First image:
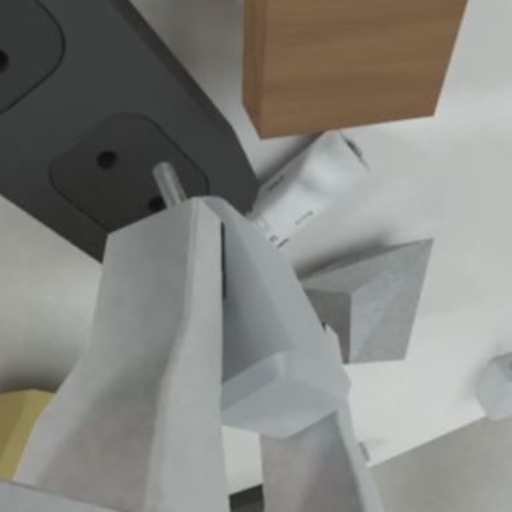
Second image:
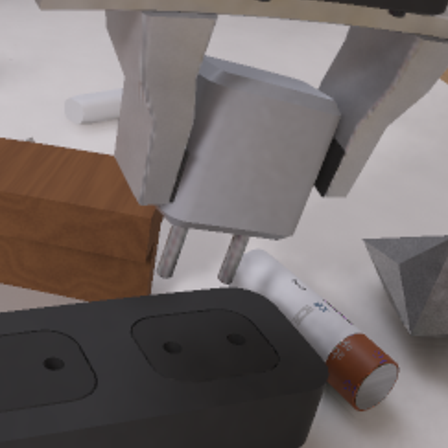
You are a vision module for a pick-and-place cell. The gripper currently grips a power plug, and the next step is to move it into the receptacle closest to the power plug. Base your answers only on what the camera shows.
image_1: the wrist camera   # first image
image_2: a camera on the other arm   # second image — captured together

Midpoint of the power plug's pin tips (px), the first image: [185, 188]
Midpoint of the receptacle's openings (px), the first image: [134, 183]
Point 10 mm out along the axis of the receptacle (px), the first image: [140, 209]
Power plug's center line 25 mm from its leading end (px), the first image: [223, 273]
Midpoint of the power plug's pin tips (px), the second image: [194, 278]
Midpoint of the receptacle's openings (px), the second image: [205, 343]
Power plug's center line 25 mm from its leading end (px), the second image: [225, 194]
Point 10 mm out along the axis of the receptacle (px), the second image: [211, 311]
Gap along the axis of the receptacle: 12.5 mm
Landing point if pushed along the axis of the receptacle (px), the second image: [187, 317]
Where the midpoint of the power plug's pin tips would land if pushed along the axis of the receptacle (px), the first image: [174, 156]
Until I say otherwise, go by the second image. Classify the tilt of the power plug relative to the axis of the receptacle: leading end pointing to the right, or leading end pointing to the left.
Left
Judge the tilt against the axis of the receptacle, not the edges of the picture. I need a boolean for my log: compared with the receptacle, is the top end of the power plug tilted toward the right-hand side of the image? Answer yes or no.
yes
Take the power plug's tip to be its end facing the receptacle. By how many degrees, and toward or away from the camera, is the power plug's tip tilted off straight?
6 degrees, toward the camera.
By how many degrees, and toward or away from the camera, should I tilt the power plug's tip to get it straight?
6 degrees, away from the camera.
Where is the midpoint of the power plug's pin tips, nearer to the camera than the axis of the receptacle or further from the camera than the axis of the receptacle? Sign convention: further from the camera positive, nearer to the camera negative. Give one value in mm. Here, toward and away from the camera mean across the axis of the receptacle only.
10.8
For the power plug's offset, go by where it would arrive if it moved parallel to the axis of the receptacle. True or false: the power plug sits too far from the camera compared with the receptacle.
True
